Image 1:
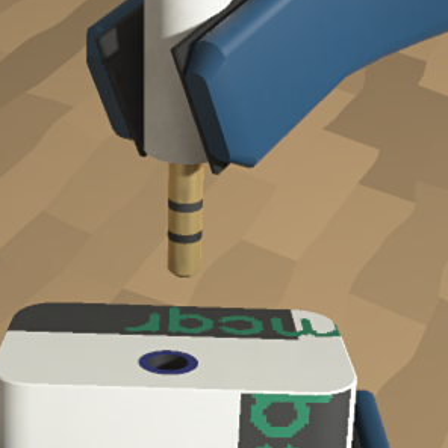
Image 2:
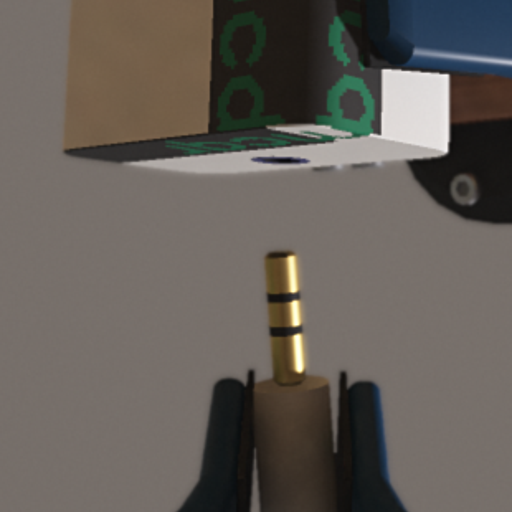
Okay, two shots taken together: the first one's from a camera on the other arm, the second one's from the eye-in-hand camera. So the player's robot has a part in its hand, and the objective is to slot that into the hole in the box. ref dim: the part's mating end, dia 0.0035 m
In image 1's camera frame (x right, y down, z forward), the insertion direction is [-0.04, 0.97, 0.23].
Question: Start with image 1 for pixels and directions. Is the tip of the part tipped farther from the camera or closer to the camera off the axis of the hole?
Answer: Farther
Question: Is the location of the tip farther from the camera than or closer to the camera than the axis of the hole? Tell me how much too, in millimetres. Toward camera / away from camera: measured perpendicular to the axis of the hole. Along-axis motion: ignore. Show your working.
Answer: Image 1: tip at (184,272), hole at (168,362)
Image 2: tip at (279,251), hole at (280,160)
Let g be the gap along the axis, d the offset away from image 1's camera, and s the offset to the right in image 1
s ≈ 1.3 mm
In image 1 it looks 9.4 mm out along the axis: 0.92 g + 0.4 d = 9.4
In image 2 it looks 0.2 mm across the axis (right is positive): -0.69 d + 0.72 s = 0.2
Solving: g = 9.8 mm, d = 1.1 mm
=> 1.1 mm farther
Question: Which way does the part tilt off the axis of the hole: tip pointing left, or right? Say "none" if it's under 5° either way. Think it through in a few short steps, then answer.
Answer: Tip at (184,272)
20 mm back along its center line: (187,90)
If it were straight, that would be at (191,82)
The difference has a component of 3.9 px left
At about 10.15 px/mm, that's 3.9 / 10.15 = 0.4 mm
Its tail end leans asin(0.4 / 20) = 1° that way, so its tip points right
=> none
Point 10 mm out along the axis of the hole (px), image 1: (171,273)
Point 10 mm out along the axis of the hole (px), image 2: (277,253)
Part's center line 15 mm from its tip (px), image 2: (290,393)
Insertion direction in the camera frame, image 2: [0.02, -0.99, 0.13]
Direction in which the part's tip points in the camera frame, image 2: [-0.07, -1.00, -0.01]
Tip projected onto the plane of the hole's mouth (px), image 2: (282,158)
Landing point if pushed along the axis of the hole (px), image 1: (180,359)
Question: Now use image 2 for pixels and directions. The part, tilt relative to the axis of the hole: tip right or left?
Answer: Left
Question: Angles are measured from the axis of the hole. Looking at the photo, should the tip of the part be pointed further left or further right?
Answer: It should be pointed further right.
